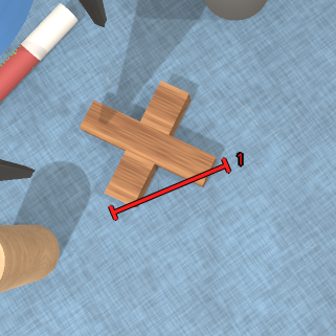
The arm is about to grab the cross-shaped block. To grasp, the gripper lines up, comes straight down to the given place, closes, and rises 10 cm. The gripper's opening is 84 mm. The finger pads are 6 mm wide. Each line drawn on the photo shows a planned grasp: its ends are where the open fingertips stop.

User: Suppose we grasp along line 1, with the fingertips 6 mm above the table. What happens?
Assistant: It slips out as the fingers close.
